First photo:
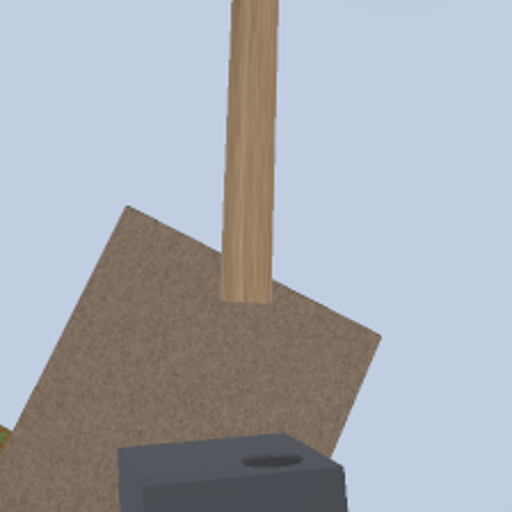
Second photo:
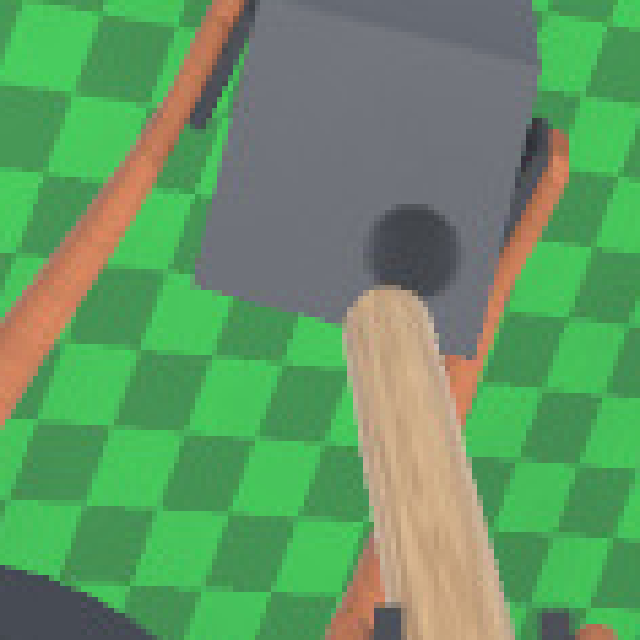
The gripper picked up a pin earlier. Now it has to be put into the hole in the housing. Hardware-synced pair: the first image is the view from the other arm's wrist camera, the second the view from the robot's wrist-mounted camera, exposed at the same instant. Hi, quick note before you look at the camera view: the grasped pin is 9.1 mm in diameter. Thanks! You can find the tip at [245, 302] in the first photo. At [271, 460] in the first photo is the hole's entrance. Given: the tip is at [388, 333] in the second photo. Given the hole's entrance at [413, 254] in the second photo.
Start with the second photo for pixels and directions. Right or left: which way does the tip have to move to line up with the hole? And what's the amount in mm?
2.3 mm right
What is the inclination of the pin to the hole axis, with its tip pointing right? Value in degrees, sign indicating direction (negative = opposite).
-7
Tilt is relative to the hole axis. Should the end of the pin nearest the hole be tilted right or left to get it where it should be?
right
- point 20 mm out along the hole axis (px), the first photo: [262, 334]
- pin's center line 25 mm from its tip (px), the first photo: [250, 159]
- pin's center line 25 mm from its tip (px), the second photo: [413, 450]
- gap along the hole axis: 25.4 mm
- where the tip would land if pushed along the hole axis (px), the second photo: [393, 241]
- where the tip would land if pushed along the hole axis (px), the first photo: [256, 460]
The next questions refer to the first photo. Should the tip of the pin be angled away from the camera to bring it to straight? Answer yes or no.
yes
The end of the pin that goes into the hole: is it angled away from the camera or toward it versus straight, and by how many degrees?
Toward the camera, 2°
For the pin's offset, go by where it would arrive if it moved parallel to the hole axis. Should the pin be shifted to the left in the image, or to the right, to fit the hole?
It should be shifted to the right.
